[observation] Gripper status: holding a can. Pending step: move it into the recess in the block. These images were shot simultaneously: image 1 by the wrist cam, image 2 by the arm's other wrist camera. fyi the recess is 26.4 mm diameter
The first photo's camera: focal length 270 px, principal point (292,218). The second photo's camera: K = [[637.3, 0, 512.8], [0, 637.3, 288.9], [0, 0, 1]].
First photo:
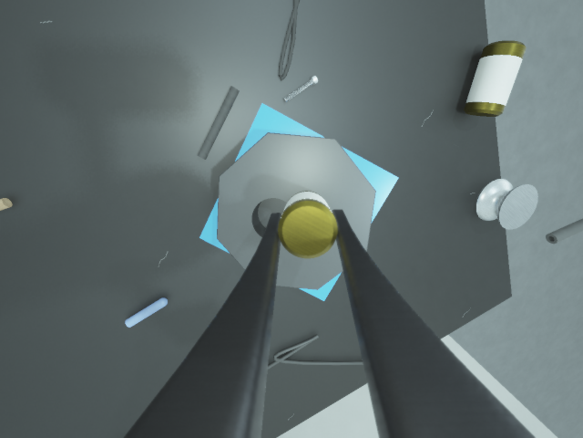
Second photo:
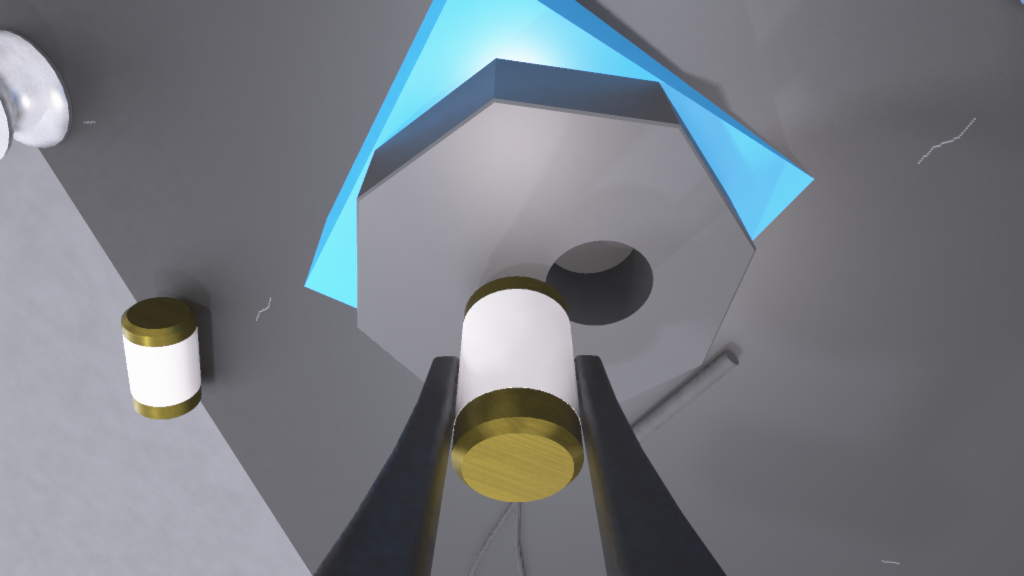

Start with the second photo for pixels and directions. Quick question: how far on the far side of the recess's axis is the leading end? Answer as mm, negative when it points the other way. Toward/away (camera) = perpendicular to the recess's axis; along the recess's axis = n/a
+2
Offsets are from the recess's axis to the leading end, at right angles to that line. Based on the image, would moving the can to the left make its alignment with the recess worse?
Yes
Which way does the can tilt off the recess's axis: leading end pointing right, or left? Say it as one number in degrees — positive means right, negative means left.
0
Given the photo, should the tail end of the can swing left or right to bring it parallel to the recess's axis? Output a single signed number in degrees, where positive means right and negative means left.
0
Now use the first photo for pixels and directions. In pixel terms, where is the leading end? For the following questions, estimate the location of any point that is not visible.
(306,212)
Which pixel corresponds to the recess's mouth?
(273,219)
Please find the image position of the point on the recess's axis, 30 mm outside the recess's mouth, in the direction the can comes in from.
(266,232)
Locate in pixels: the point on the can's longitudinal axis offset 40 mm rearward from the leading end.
(307,228)
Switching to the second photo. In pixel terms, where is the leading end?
(516,312)
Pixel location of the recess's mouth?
(599,285)
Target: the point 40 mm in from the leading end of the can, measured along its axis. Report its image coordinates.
(517,446)
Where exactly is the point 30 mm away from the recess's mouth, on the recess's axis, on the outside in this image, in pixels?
(614,374)
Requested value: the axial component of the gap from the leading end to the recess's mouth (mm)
5 mm
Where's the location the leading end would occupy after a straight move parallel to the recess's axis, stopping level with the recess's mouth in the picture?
(516,299)
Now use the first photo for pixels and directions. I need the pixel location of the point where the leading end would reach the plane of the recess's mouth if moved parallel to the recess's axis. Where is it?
(306,210)
